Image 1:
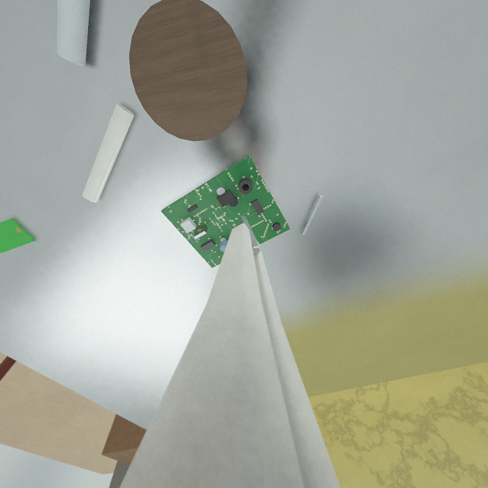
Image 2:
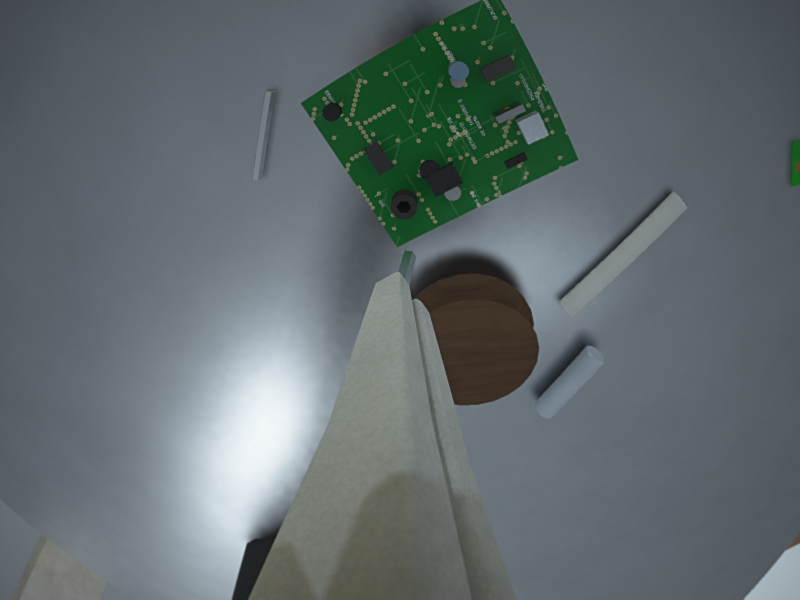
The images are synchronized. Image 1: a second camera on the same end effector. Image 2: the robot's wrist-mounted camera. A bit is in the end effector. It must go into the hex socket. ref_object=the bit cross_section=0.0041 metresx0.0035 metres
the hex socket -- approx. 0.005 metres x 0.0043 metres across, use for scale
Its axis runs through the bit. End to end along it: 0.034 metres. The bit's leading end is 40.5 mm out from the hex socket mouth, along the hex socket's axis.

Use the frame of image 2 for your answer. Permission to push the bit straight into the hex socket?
Not yet. Swing the bit's rear end 6° right and 7° towards the camera, pivoting on its tip. Move the bit 2.8 mm left and 2.2 mm away from the camera. Then guide it straight in.
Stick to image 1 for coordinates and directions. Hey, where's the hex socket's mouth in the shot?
(245,187)
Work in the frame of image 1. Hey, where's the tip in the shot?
(243,219)
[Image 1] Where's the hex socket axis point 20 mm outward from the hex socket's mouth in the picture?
(247,199)
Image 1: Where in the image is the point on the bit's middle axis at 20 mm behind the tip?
(249,235)
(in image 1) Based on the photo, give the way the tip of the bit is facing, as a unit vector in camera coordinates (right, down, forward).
[-0.15, -0.46, 0.87]
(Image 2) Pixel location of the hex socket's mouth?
(403,207)
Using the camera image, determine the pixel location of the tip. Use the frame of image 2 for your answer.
(408,255)
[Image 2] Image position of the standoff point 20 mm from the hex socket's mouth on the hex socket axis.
(401,230)
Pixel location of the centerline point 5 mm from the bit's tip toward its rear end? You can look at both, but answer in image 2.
(405,266)
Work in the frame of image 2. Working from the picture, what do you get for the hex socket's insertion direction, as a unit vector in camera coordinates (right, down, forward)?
[0.05, -0.57, 0.82]
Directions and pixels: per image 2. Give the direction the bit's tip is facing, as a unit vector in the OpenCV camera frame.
[0.17, -0.65, 0.74]
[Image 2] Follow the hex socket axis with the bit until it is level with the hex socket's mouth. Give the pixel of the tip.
(412,202)
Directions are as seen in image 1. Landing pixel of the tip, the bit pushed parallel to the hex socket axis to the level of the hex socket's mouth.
(241,190)
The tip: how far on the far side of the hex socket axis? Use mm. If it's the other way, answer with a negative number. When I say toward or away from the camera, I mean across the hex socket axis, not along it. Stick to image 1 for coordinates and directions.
1.7
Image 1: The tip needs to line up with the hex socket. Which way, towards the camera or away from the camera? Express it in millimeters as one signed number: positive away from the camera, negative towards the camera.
-1.7
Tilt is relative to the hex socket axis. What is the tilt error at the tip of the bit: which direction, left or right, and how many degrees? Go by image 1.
Left, 7°
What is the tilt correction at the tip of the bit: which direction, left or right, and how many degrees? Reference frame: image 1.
Right, 7°
